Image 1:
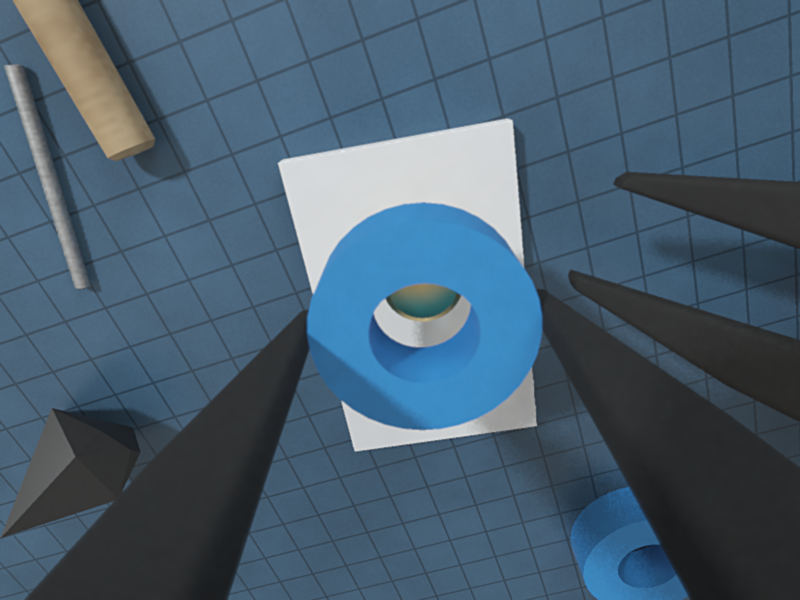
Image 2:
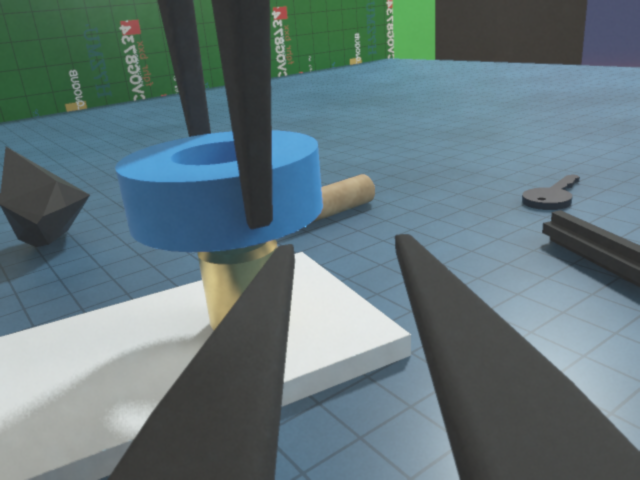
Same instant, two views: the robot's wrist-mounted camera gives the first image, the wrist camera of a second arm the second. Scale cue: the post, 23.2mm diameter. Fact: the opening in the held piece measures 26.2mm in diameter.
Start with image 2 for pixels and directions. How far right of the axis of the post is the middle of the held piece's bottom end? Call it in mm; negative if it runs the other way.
-1.2
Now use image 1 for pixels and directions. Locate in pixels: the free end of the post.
(423, 287)
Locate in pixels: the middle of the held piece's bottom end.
(421, 303)
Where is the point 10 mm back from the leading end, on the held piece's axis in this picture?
(423, 320)
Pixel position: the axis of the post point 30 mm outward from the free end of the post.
(428, 338)
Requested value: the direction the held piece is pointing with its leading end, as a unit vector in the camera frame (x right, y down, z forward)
[0.00, -0.40, 0.92]
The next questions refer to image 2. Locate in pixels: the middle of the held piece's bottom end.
(228, 213)
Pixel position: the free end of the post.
(236, 241)
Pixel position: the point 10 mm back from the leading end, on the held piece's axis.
(222, 179)
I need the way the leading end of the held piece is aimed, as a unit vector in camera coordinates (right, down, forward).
[0.08, 0.92, 0.38]
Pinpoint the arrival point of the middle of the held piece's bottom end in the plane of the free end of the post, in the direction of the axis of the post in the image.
(232, 240)
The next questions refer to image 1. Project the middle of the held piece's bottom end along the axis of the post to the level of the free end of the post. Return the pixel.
(420, 291)
